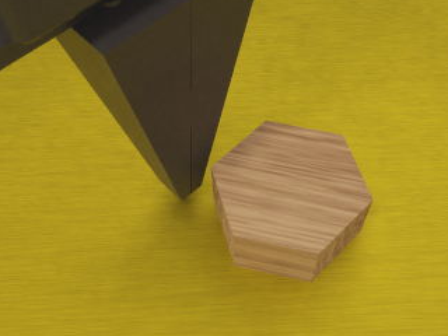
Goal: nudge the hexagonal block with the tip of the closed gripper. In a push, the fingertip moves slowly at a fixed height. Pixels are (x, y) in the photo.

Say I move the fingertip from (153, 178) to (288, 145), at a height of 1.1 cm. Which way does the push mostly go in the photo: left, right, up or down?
right

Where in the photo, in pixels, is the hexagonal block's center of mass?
(288, 200)

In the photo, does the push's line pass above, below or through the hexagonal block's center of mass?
Above it

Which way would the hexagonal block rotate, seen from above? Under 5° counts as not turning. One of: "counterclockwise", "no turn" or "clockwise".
clockwise
